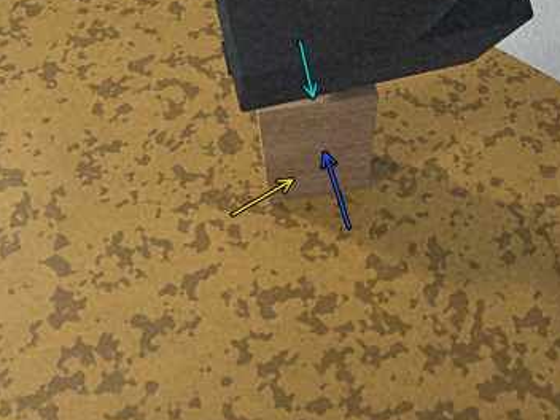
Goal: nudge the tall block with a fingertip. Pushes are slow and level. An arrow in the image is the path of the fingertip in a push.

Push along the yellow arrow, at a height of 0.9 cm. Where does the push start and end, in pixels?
From (232, 214) to (292, 180)

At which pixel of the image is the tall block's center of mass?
(314, 132)

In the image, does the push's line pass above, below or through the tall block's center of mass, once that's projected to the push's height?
Through it

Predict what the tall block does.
It slides along with almost no turn.
